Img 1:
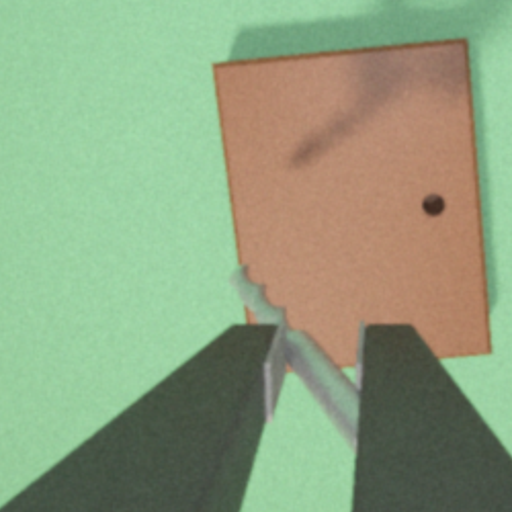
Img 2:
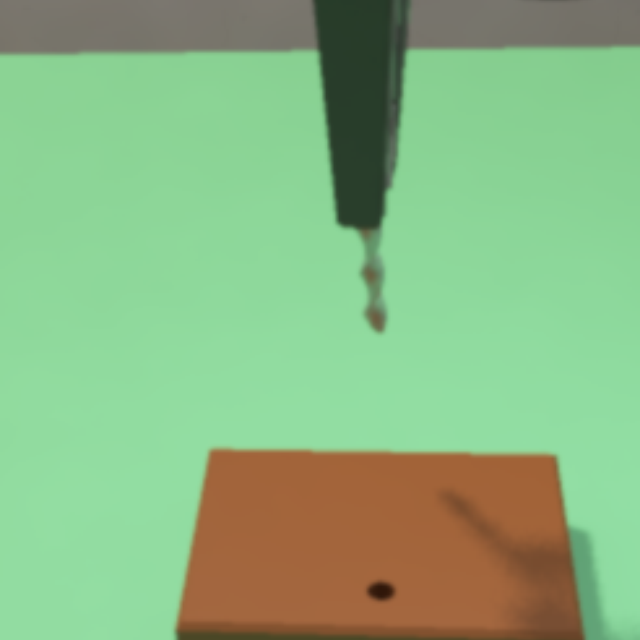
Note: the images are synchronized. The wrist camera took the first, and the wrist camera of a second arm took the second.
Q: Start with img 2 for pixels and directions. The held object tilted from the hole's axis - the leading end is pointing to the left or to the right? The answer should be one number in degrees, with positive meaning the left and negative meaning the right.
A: -2.7

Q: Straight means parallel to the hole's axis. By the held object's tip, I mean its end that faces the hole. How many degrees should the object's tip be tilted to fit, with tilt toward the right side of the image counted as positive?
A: -2.7°

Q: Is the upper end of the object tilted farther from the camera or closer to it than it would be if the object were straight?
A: closer

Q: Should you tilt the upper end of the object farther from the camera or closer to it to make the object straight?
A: farther

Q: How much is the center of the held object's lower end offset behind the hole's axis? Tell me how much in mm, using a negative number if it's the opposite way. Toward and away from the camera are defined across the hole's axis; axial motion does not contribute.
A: 40

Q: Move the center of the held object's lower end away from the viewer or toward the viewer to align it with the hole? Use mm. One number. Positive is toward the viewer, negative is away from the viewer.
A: 40
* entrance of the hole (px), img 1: (433, 205)
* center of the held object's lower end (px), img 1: (238, 274)
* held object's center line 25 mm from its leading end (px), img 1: (273, 316)
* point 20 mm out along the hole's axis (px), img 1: (439, 225)
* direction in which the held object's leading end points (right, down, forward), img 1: [-0.39, -0.16, 0.91]
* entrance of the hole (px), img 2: (381, 591)
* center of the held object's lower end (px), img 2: (375, 325)
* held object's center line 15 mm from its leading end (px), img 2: (372, 278)
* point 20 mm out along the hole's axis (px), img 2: (382, 508)
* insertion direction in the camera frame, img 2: [0.03, 0.84, 0.55]
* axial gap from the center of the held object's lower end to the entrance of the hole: 36 mm
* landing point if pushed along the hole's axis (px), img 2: (374, 469)
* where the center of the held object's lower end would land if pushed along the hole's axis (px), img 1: (266, 229)

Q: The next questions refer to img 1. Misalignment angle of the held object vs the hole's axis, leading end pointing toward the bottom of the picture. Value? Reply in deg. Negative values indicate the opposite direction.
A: -0.3
